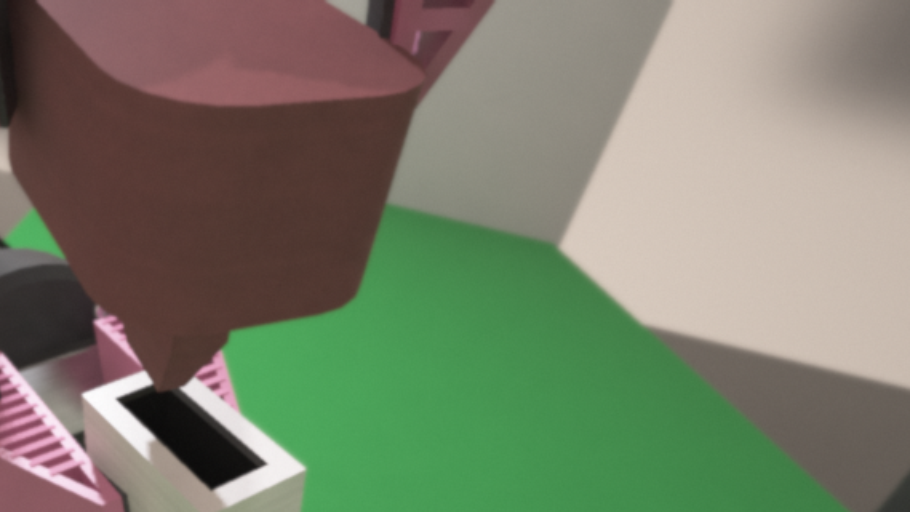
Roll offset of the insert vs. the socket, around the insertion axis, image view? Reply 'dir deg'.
cw 10
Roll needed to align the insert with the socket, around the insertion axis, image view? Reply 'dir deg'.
ccw 10
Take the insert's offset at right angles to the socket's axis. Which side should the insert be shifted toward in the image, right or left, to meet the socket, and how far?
Right, 5.6 mm
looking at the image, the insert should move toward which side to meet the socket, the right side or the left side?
the right side
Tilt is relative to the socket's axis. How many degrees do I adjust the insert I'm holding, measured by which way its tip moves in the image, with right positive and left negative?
6°
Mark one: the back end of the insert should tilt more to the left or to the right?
left
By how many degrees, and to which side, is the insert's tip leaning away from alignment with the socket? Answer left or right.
6 degrees, left
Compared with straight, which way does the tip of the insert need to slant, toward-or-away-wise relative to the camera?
Toward the camera
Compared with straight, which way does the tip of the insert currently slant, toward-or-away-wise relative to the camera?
Away from the camera
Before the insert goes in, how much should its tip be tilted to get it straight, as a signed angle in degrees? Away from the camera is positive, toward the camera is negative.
-4°
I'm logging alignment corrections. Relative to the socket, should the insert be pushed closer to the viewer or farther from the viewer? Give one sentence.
It should be pushed closer to the viewer.
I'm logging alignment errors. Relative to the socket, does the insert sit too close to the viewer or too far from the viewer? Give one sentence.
It sits too far from the viewer.
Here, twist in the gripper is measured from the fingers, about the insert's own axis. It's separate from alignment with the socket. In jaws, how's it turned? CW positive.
-25°
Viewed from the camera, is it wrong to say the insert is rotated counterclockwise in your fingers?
No
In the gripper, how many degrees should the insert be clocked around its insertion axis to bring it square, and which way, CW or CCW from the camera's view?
25° CW
